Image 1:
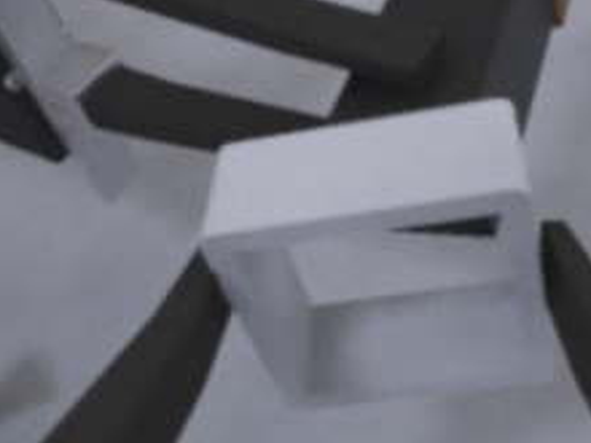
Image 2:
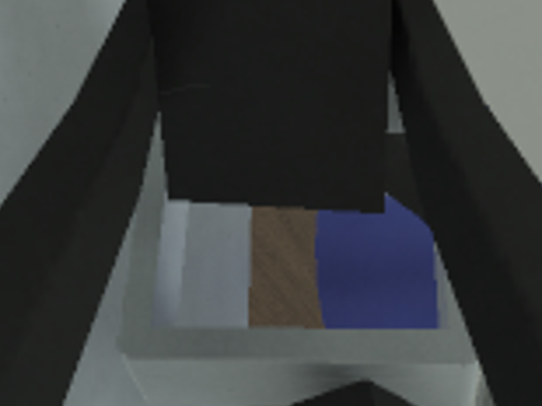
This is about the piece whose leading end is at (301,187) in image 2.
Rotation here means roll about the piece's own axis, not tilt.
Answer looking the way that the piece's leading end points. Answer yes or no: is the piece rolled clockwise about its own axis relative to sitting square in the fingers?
No
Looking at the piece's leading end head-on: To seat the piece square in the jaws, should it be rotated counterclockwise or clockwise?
Counterclockwise
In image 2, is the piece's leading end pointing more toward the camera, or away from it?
Toward
